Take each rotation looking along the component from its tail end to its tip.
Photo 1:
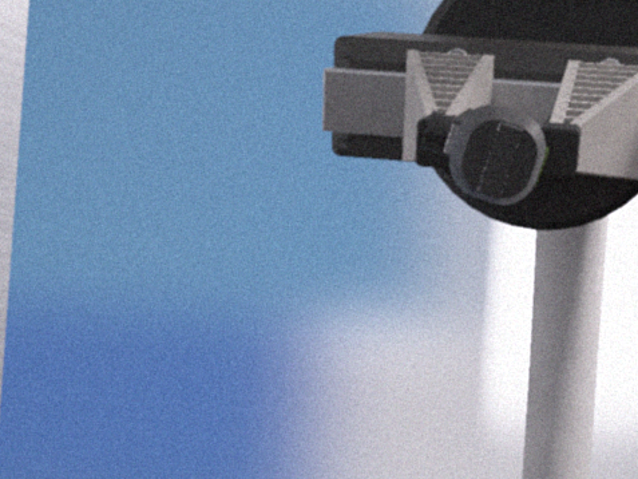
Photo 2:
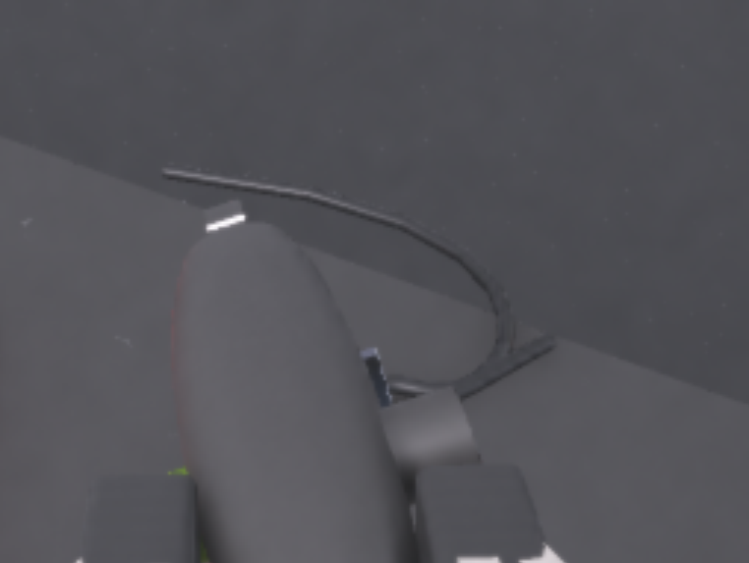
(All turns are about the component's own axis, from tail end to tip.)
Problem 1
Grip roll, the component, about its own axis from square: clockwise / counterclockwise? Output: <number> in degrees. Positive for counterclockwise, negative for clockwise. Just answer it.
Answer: 14
